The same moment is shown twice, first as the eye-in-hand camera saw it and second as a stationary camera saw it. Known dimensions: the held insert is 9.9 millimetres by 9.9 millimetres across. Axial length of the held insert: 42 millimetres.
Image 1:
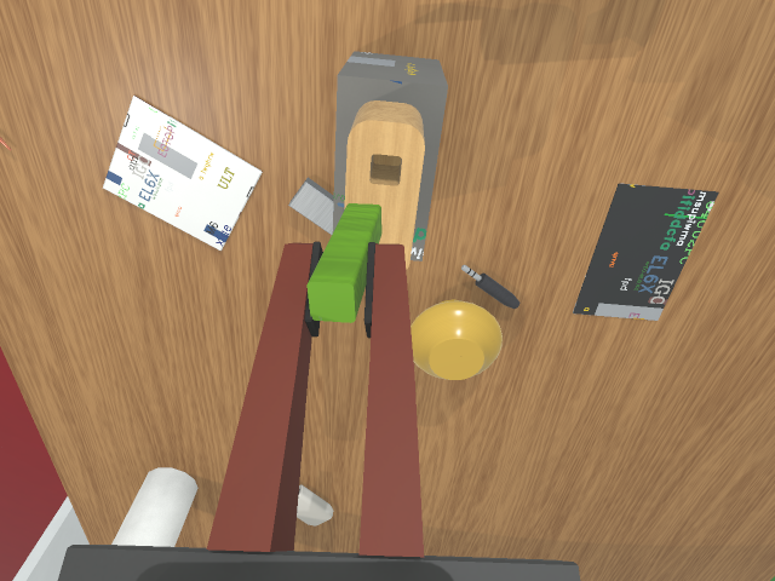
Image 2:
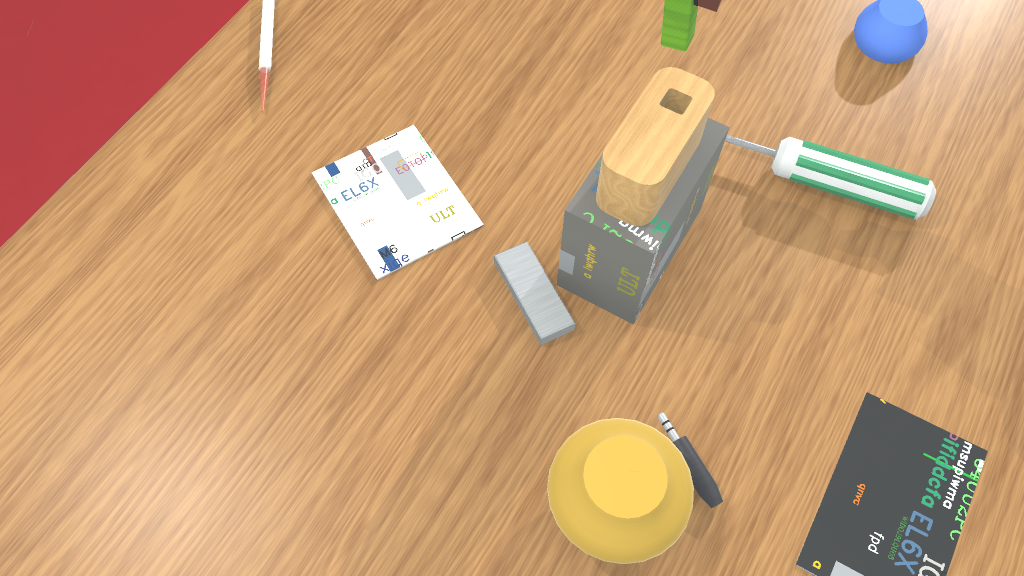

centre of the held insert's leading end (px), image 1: (364, 220)
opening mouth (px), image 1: (385, 170)
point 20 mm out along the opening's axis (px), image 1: (383, 192)
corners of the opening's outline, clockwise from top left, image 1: (371, 153), (402, 156), (399, 186), (369, 183)
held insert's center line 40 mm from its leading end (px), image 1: (333, 297)
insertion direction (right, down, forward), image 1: [0.04, -0.55, 0.83]
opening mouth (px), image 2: (676, 101)
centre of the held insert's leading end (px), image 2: (677, 39)
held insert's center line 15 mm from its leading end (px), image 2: (681, 7)
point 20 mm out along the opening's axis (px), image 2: (684, 66)
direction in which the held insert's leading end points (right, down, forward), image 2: [0.07, 0.51, 0.86]
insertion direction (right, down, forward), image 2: [0.00, 0.48, 0.88]
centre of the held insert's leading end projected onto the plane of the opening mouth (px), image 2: (662, 101)
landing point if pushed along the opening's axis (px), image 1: (372, 177)

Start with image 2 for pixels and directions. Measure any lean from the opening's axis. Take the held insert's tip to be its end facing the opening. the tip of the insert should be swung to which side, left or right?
left

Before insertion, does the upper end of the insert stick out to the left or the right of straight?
left

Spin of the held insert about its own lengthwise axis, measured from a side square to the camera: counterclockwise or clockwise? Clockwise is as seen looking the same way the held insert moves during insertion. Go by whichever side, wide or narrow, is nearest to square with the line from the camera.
clockwise

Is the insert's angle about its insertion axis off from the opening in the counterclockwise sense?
Yes.

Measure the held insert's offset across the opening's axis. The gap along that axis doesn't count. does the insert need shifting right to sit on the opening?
yes

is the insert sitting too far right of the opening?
no

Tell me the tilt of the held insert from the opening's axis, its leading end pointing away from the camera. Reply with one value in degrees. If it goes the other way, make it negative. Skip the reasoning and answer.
-1

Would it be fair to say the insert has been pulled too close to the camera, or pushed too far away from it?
pulled

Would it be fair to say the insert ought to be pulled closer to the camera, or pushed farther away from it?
pushed

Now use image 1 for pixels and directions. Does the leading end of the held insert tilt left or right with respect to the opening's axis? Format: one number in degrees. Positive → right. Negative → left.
5

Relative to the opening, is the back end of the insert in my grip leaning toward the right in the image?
No

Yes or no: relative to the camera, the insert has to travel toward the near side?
Yes
